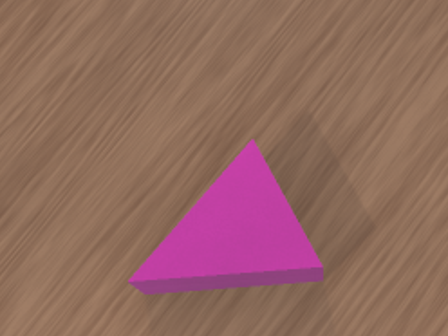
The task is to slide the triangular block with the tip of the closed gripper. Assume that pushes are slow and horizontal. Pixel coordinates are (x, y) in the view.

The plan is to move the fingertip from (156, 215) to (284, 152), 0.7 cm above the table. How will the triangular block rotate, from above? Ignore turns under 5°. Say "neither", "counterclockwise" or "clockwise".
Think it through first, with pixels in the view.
In the view, it goes mostly right.
The center of mass is at (239, 236).
The push's line passes above the center of mass.
Pushing right, above the center of mass, turns it clockwise.
Answer: clockwise
